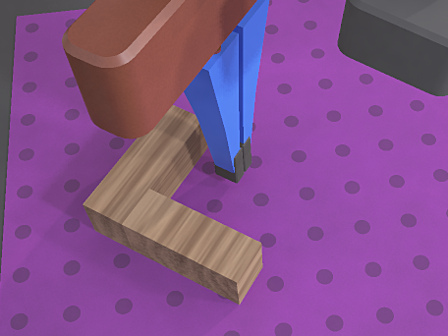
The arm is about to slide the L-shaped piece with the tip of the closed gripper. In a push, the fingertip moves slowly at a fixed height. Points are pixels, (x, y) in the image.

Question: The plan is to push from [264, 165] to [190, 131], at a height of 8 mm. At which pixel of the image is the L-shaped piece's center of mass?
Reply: [169, 206]

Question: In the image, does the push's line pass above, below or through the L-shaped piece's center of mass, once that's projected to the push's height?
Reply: Above it

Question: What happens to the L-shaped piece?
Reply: It slides, and turns counterclockwise by about 15° (seen from above).
